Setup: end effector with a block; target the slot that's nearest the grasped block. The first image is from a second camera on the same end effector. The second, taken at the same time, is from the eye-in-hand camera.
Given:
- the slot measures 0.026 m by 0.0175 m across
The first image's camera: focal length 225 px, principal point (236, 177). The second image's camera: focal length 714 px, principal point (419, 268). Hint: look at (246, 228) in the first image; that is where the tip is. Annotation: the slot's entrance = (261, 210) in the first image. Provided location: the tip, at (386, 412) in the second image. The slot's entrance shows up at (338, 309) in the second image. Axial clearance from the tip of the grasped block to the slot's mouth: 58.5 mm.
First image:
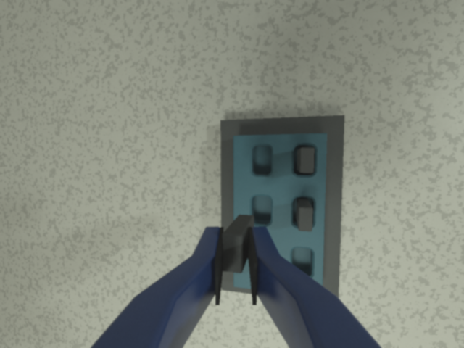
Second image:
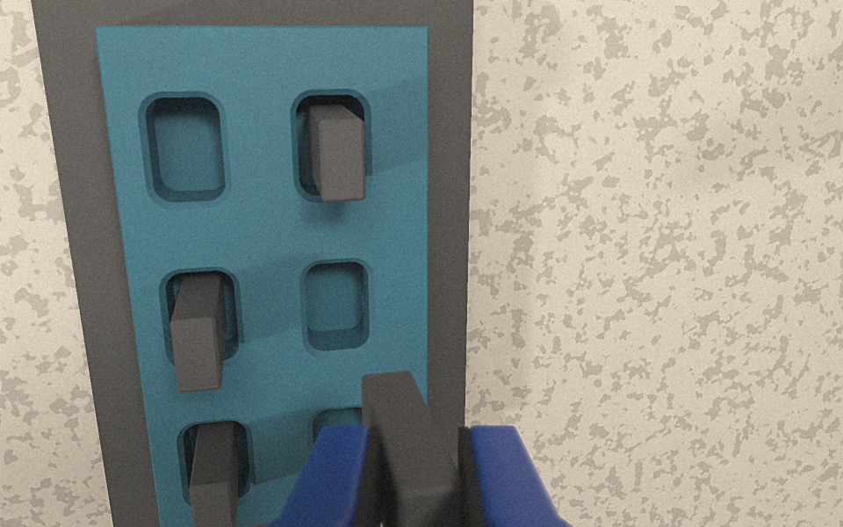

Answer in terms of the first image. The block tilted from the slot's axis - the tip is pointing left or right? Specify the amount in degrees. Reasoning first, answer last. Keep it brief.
Tip at (246, 228)
30 mm back along its center line: (236, 245)
If it were straight, that would be at (236, 245)
The difference has a component of 0.1 px right
At about 1.9 px/mm, that's 0.1 / 1.9 = 0.1 mm
Its tail end leans asin(0.1 / 30) = 0° that way
Answer: 0 degrees
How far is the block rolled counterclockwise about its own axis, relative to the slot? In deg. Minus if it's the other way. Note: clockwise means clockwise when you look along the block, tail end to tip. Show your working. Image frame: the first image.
Across its tip, its midline runs from (239, 228) to (252, 229)
Matched to the slot, that would run from (239, 228) to (252, 229)
So it's rolled about 0°
Answer: 0
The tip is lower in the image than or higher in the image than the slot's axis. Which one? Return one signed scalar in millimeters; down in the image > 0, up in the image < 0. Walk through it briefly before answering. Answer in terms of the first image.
Tip at (246, 228), slot at (261, 210)
Gap along the axis ≈ 58.5 mm
Pushed straight in, it lands at (257, 209)
Its miss has a component of 0.8 px up in the image
Scale that way ≈ 1.1 px/mm
Offset = 0.8 / 1.1 = 0.7 mm
Answer: -0.7
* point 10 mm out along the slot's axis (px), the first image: (259, 213)
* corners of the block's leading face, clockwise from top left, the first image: (239, 215), (253, 215), (252, 242), (239, 241)
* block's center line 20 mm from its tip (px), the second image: (406, 467)
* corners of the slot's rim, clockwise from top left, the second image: (304, 266), (368, 262), (370, 349), (308, 354)
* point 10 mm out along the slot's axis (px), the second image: (342, 322)
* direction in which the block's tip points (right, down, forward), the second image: [-0.21, -0.30, 0.93]
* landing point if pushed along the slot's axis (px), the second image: (350, 310)
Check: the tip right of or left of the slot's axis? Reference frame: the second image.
right
